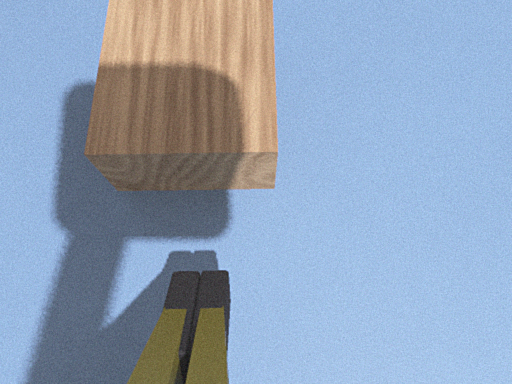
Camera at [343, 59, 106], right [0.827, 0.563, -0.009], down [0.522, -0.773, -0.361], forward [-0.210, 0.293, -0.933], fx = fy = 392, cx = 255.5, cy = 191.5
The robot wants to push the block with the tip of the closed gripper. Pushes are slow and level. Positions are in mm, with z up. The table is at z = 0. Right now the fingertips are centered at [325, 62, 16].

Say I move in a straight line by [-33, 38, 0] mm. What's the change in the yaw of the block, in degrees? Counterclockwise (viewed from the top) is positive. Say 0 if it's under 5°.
0

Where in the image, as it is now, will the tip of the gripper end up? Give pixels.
[190, 98]

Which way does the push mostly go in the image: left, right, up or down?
up

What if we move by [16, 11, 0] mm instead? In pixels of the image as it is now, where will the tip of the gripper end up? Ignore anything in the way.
[287, 284]

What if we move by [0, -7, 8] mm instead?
[175, 310]
